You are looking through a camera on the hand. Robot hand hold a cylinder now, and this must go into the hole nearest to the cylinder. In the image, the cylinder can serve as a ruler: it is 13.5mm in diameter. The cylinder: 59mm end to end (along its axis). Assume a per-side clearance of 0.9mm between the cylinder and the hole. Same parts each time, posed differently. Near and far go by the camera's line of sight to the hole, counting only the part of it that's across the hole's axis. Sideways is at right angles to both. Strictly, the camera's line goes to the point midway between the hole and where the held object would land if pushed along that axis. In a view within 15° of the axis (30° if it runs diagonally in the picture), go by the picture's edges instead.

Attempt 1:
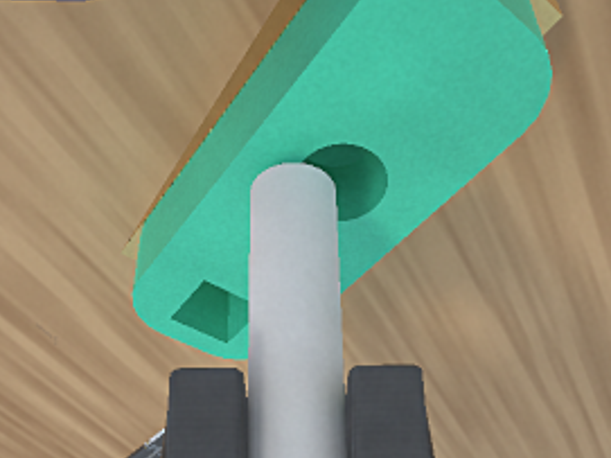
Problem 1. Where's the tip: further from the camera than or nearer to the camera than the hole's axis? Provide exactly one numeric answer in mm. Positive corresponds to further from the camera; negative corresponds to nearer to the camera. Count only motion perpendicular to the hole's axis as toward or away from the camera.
-1
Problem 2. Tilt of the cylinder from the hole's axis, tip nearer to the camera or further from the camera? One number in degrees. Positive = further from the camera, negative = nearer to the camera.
-9.6
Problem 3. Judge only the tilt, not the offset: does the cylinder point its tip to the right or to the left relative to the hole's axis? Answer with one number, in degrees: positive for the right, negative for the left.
+0.6

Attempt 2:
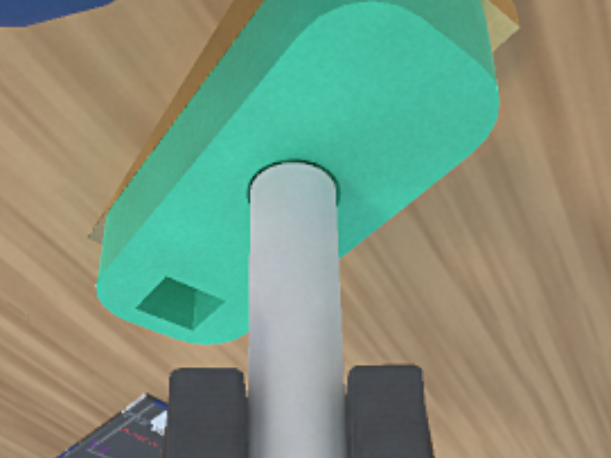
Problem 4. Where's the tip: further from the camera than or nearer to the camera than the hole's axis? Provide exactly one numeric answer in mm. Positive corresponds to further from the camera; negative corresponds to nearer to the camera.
-2
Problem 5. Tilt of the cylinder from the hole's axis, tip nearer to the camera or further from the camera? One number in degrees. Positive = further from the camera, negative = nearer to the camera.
-2.8
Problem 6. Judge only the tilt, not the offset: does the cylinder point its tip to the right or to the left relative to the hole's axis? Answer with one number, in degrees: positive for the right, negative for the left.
-1.0

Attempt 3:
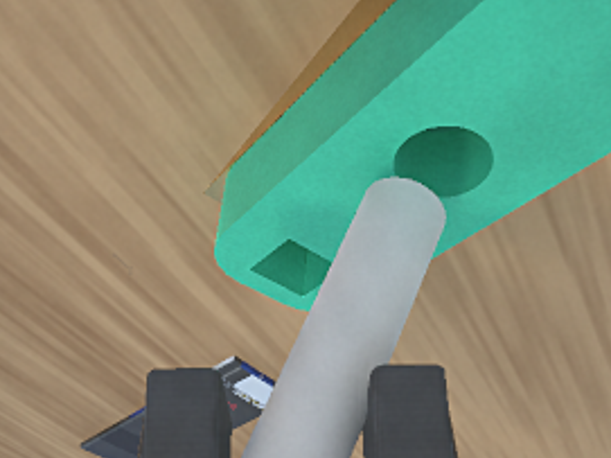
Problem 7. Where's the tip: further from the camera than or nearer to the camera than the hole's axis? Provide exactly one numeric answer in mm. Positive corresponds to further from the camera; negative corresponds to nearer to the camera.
+4
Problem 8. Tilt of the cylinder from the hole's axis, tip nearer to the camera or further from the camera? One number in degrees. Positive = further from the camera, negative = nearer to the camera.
+3.5
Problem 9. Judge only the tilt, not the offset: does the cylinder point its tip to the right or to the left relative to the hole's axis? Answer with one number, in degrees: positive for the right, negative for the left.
+16.4

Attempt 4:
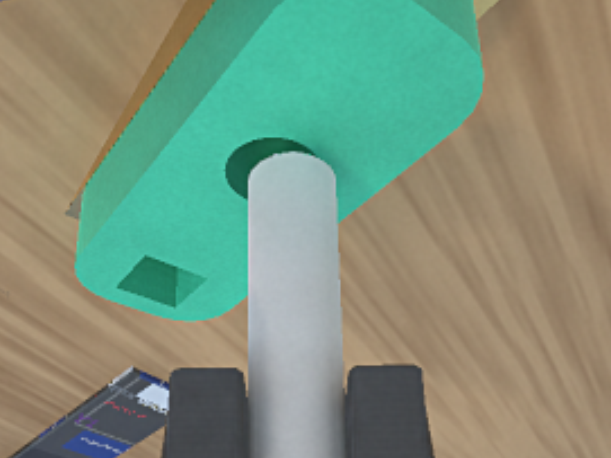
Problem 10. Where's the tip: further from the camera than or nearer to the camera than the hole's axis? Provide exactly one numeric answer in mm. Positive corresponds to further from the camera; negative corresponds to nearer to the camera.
-1
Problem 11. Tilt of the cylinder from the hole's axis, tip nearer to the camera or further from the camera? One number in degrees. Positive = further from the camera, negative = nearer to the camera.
-3.2
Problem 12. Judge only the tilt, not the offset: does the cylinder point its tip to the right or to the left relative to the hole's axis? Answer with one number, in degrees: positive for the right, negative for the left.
-0.2

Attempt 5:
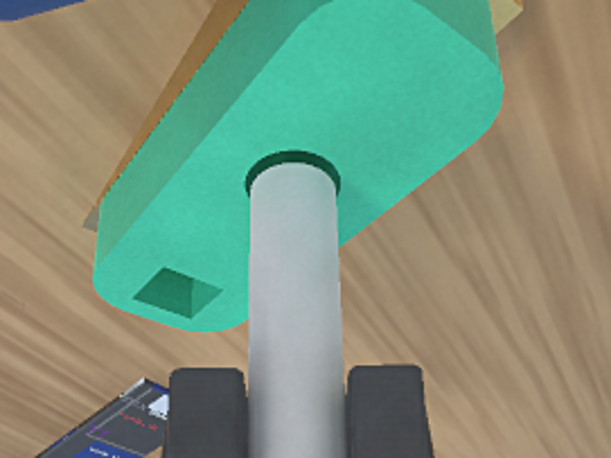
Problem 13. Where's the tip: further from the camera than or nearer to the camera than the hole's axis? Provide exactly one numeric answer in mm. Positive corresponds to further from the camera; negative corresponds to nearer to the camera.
0
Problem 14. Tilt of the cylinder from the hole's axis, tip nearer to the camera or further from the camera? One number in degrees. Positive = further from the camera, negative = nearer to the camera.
0.0
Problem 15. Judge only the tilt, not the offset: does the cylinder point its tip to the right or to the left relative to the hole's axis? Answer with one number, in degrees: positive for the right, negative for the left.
0.0

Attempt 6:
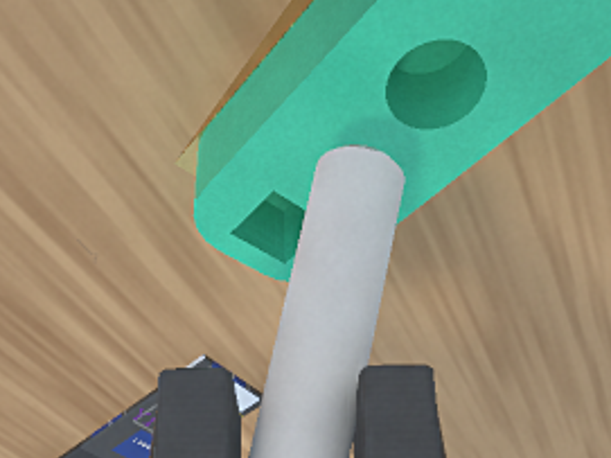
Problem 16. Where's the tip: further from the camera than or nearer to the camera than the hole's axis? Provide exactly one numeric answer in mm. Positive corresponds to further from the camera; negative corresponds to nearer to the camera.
+3
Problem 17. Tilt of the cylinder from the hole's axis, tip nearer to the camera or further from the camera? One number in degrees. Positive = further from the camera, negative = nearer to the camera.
-11.9
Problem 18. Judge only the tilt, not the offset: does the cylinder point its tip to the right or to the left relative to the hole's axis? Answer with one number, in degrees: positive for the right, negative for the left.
+16.3

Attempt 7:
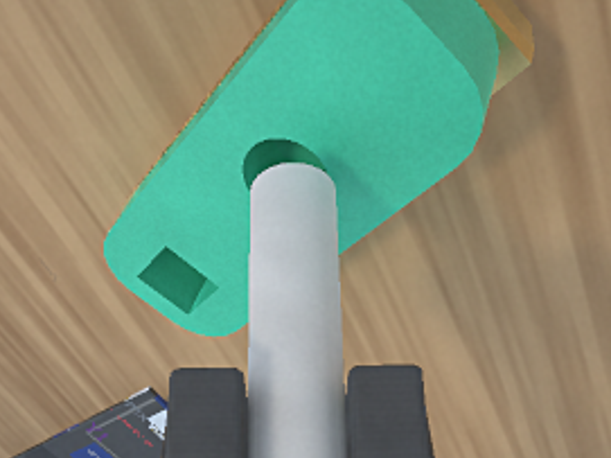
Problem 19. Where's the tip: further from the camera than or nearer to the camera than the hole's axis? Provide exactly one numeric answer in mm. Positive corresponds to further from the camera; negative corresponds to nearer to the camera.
-4
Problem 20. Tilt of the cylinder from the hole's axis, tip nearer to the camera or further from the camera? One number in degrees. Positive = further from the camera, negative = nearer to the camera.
-5.0
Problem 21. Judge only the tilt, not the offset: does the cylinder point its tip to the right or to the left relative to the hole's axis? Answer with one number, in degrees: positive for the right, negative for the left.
-20.6
